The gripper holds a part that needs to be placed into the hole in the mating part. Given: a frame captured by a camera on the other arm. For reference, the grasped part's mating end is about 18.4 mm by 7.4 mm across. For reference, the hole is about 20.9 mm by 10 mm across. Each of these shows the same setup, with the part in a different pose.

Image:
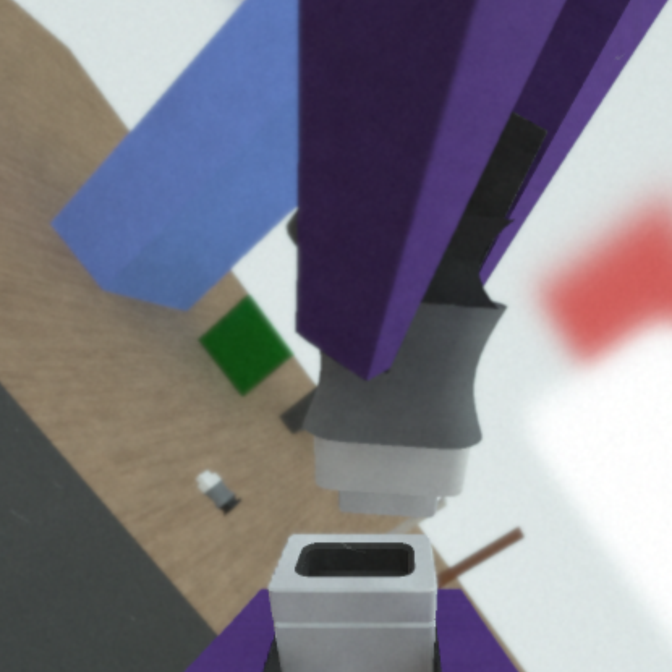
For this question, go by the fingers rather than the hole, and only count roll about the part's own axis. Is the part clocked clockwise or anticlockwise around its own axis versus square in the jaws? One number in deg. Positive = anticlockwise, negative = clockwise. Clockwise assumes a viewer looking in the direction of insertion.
26

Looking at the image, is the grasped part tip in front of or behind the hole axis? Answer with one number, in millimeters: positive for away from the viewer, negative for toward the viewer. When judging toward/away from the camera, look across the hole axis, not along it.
3

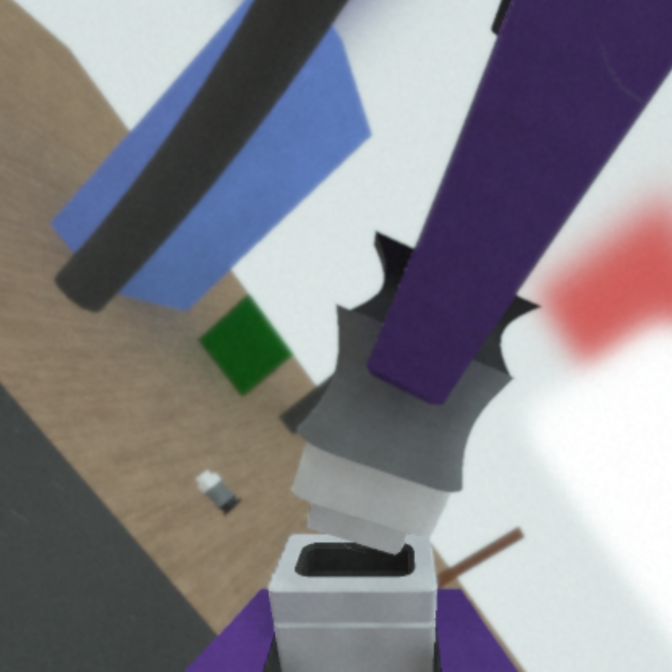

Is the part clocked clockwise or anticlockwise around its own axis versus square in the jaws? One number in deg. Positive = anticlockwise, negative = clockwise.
3

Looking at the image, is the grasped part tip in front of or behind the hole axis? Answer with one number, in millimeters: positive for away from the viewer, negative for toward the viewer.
0

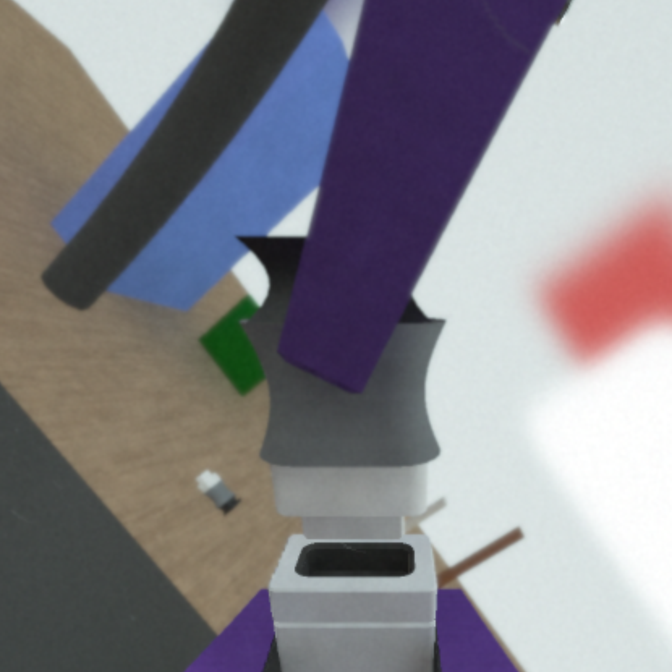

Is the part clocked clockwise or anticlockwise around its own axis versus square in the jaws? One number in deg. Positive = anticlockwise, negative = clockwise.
0

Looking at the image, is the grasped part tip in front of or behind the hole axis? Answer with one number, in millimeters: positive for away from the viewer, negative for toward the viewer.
0

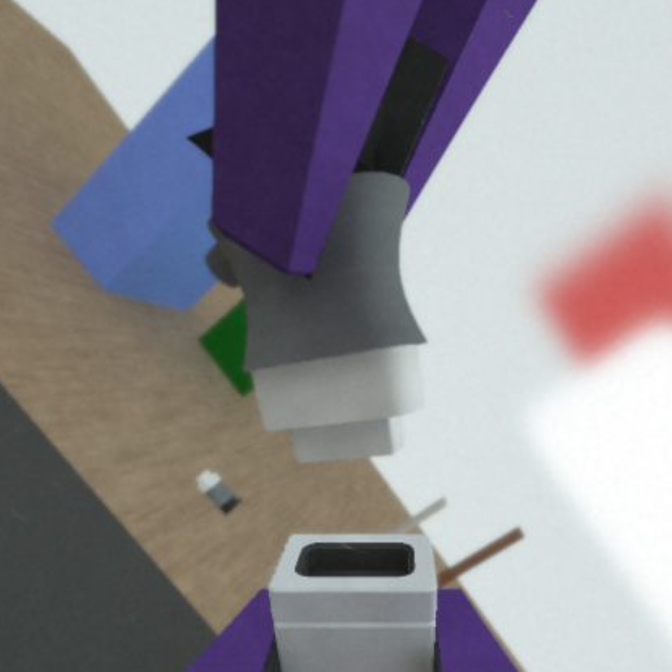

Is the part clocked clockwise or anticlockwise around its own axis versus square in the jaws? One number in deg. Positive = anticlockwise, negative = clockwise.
0

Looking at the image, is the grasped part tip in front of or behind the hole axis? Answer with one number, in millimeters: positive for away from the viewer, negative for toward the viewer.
0

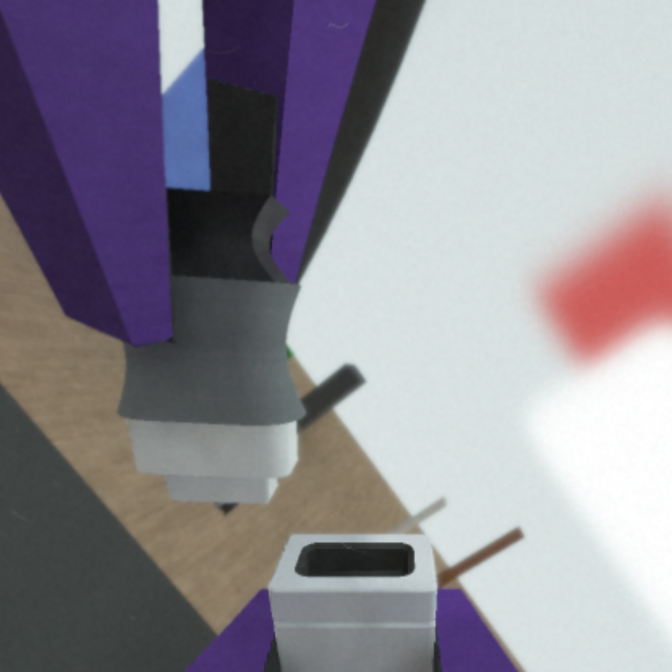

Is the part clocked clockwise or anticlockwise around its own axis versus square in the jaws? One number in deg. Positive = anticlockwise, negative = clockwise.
24

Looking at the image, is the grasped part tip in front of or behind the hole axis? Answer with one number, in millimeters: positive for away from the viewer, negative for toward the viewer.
10

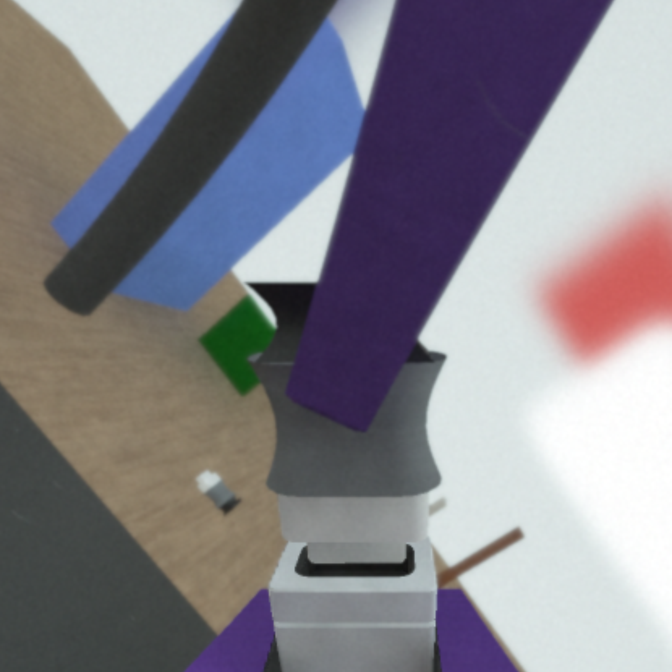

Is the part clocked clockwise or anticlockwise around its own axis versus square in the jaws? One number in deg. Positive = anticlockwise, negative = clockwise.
0

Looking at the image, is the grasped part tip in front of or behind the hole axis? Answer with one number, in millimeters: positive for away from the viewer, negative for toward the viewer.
0

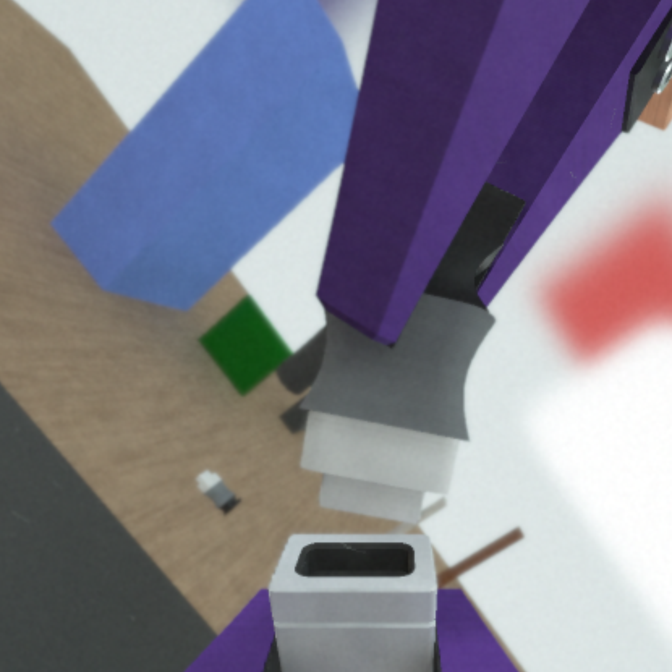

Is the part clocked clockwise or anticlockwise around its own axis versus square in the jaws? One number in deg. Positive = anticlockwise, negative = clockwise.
25

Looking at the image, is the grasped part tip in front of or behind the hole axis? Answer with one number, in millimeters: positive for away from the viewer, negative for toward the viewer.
0

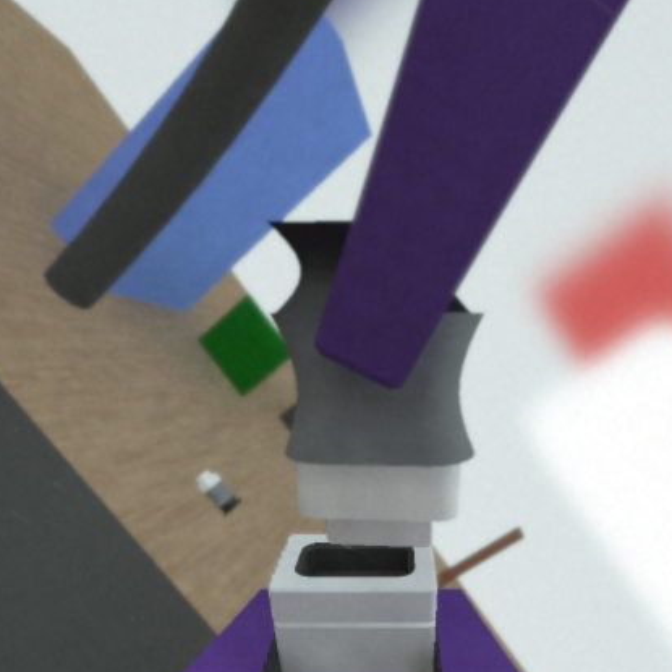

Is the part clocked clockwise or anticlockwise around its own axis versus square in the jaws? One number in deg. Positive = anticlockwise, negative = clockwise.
-4

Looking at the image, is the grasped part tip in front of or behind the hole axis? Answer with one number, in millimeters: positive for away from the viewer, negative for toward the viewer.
-5
